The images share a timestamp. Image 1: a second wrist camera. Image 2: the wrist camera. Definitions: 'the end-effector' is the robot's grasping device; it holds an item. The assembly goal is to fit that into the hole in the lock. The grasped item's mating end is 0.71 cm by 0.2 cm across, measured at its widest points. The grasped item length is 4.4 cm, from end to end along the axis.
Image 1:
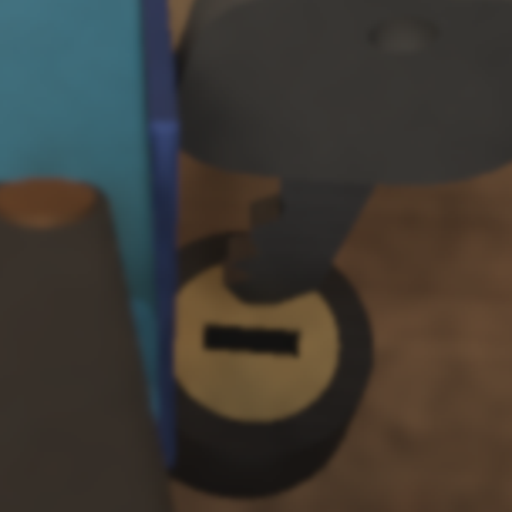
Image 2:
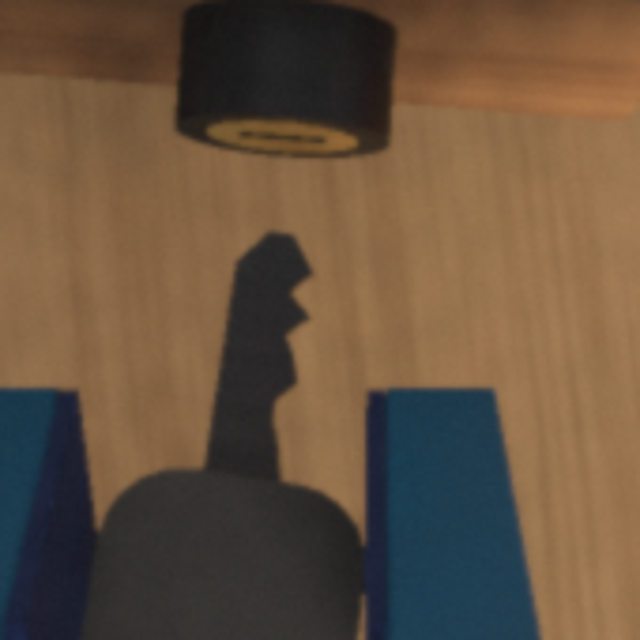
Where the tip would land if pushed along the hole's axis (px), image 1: (243, 339)
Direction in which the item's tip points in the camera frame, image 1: [-0.12, 0.45, 0.88]
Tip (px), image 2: (282, 234)
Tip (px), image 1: (257, 293)
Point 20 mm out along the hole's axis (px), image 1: (288, 225)
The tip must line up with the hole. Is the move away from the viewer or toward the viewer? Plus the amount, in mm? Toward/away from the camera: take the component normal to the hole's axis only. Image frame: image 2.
0.0 mm
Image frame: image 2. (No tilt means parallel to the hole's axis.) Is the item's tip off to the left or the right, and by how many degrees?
The right, 5°
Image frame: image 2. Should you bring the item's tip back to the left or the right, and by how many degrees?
The left, 5°
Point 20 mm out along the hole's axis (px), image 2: (266, 366)
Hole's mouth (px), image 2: (282, 137)
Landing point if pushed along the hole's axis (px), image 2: (289, 137)
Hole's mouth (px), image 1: (251, 340)
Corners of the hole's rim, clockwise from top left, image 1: (203, 322), (300, 330), (300, 358), (202, 350)
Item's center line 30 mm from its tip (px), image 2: (230, 578)
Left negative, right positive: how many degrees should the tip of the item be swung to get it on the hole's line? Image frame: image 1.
5°
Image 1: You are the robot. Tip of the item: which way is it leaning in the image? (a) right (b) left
b
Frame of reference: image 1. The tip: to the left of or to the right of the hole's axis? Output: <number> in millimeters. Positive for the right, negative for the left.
-0.6
